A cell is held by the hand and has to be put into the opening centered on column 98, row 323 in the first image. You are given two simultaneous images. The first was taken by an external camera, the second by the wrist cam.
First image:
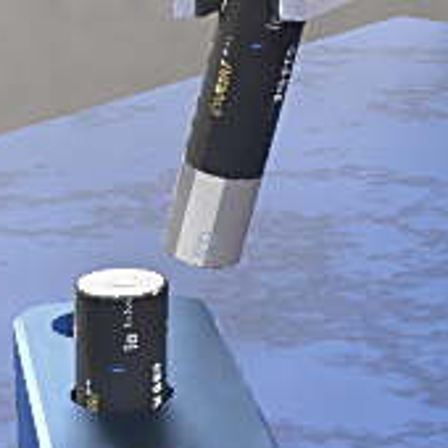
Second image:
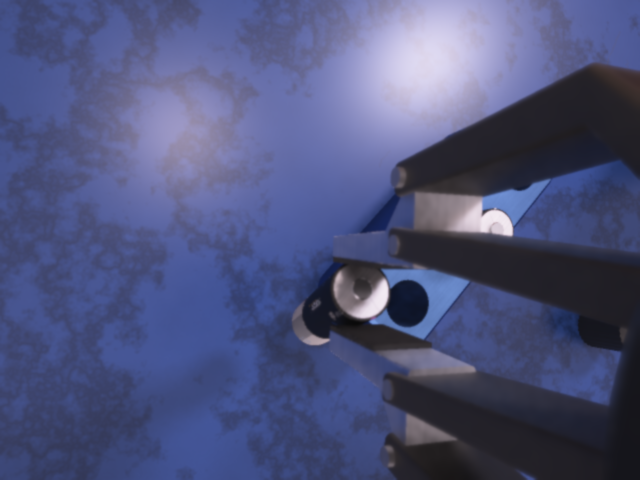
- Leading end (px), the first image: [200, 251]
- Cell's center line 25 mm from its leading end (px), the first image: [228, 147]
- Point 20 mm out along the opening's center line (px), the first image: [97, 232]
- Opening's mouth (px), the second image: [407, 303]
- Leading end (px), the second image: [314, 322]
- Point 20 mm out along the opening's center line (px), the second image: [430, 306]
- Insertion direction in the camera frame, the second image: [-0.31, 0.05, 0.95]
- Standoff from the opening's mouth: 3.4 mm
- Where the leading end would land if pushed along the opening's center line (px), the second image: [311, 321]
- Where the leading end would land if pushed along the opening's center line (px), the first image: [200, 266]

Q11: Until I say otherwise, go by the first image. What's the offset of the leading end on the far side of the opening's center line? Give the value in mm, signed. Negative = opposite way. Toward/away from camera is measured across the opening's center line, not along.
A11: +37.6

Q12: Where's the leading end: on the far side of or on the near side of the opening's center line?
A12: Far side

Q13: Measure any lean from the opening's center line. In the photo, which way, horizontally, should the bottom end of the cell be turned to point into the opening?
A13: Right

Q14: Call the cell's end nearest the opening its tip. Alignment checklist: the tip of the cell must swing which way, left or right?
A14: right

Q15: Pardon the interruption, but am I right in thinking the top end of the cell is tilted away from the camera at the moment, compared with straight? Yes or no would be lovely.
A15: No

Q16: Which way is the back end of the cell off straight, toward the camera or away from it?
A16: Toward the camera, by 6°.
